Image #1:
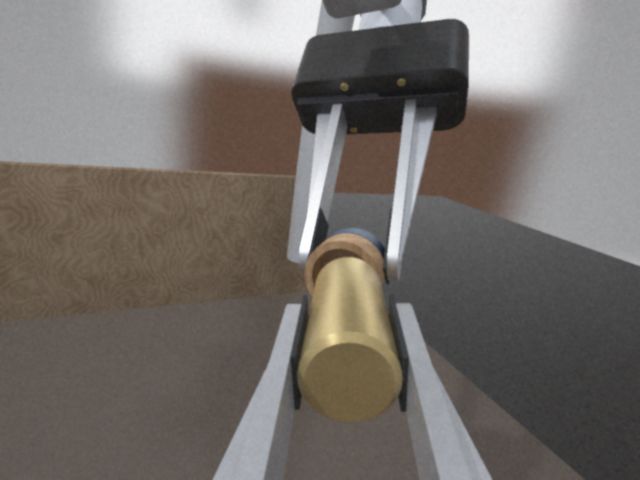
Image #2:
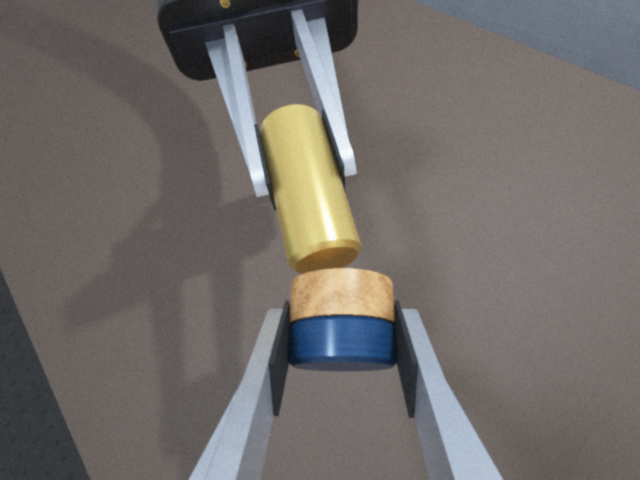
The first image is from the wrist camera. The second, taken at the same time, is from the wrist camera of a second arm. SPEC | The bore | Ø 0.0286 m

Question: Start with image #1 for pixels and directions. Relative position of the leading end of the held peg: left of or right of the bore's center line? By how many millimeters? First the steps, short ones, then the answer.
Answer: Tip at [347, 286], bore at [341, 278]
Gap along the axis ≈ 9.0 mm
Pushed straight in, it lands at [352, 279]
Its miss has a component of 11.4 px right
Scale that way ≈ 2.15 px/mm
Offset = 11.4 / 2.15 = 5.3 mm
Answer: Right, 5.3 mm
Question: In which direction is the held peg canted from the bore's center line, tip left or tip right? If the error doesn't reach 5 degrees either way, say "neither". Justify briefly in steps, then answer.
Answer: Tip at [347, 286]
50 mm back along its center line: [348, 349]
If it were straight, that would be at [309, 344]
The difference has a component of 38.2 px right
At about 3.18 px/mm, that's 38.2 / 3.18 = 12.0 mm
Its tail end leans asin(12.0 / 50) = 14° that way, so its tip points left
Answer: Left
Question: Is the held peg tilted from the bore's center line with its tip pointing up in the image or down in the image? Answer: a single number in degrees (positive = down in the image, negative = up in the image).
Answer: 0
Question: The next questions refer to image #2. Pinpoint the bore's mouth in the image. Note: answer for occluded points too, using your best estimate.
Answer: [341, 285]
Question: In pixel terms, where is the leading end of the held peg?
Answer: [326, 261]
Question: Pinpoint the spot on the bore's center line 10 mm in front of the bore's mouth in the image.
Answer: [340, 259]
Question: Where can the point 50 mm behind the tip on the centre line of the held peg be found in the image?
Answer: [298, 155]
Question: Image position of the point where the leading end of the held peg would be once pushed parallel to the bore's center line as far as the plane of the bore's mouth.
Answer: [326, 285]
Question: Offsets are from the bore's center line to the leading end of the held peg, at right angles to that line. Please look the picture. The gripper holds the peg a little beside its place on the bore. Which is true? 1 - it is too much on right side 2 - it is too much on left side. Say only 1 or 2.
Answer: 2
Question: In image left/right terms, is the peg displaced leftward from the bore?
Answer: Yes
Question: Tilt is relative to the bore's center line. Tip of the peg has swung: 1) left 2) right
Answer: 2
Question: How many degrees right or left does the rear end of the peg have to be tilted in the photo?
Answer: 14° right.
